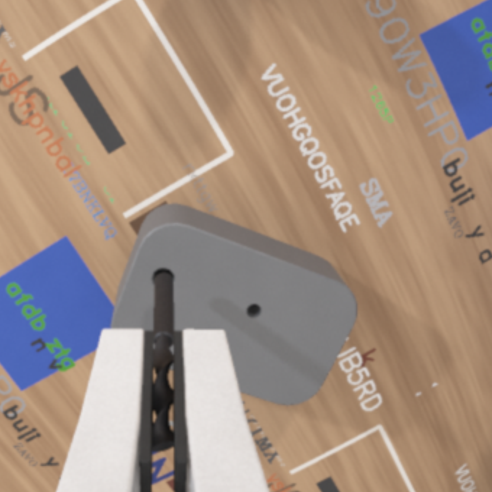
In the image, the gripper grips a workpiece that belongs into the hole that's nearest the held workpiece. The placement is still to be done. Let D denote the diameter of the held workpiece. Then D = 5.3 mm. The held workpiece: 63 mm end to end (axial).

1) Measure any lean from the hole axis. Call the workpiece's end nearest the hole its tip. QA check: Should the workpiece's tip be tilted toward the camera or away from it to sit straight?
The tip should be tilted 11° away from the camera.

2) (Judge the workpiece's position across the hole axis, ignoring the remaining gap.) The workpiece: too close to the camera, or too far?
Too close

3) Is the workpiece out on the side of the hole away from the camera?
No
